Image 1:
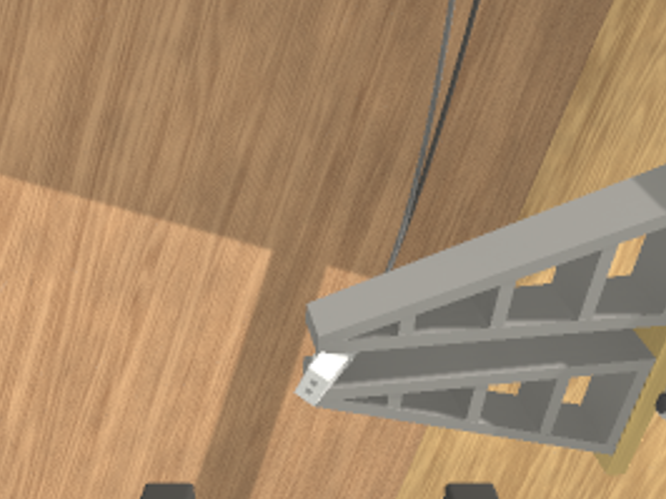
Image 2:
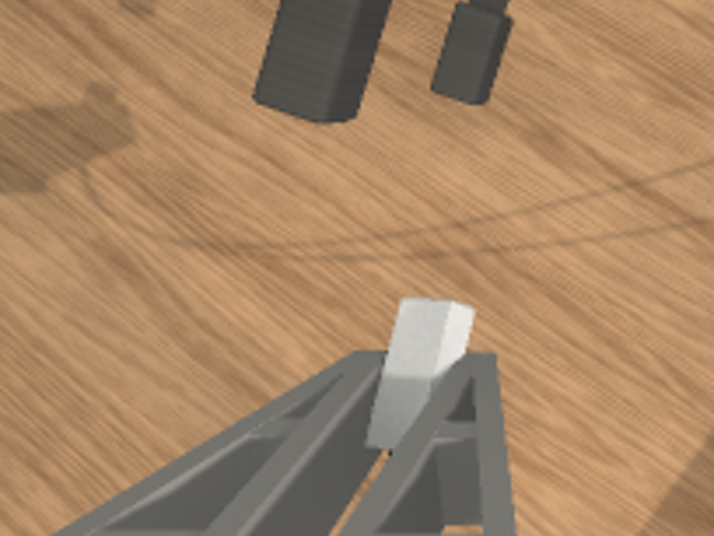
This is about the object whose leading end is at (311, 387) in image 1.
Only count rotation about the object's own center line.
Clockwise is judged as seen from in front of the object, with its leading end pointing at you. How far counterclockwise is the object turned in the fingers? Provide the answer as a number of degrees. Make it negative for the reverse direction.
-19.8
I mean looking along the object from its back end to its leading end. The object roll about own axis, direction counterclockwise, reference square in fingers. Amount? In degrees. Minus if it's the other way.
19.8
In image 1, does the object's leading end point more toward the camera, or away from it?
toward
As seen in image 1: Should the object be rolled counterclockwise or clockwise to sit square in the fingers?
counterclockwise
